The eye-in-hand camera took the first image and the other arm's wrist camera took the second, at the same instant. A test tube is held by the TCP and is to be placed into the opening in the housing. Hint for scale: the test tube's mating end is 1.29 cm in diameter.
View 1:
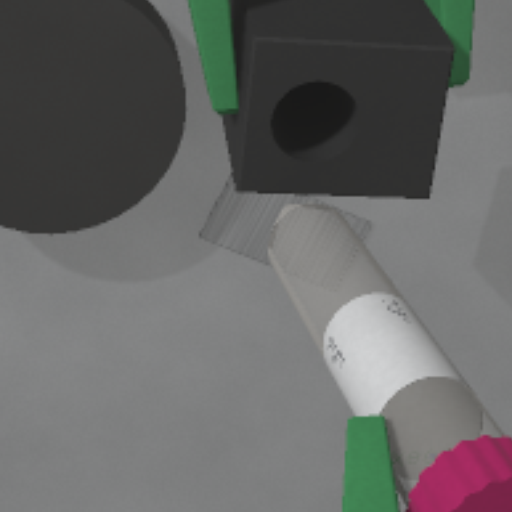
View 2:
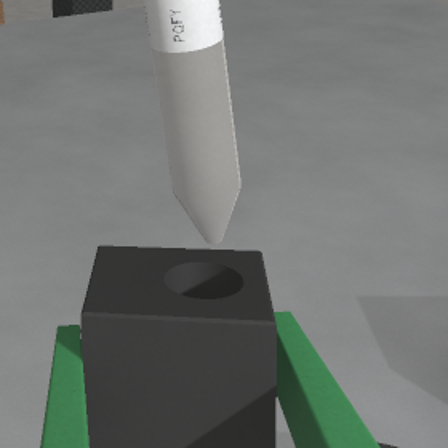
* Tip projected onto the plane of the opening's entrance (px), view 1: (289, 212)
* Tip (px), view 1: (290, 213)
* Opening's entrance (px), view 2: (203, 279)
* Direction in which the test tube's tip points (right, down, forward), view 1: [-0.24, -0.22, 0.94]
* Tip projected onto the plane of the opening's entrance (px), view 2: (213, 241)
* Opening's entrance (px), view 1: (315, 122)
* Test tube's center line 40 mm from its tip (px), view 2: (187, 46)
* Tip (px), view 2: (213, 239)

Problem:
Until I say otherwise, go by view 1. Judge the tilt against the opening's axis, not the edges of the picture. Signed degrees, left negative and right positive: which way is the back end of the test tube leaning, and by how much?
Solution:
+9°

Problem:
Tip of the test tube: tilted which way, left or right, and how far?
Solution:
9° to the left
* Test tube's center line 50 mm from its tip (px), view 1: (394, 375)

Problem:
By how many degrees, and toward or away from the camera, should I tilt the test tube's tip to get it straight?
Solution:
5 degrees, toward the camera.

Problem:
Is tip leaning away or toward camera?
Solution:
away

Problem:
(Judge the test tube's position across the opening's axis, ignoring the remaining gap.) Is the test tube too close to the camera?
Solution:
No.

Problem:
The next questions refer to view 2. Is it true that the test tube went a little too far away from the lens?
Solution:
Yes

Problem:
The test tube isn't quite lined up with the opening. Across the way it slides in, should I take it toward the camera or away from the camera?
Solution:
toward

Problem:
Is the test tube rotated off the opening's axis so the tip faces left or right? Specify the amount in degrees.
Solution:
Right, 6 degrees

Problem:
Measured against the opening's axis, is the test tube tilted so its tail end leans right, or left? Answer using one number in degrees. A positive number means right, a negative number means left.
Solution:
-6
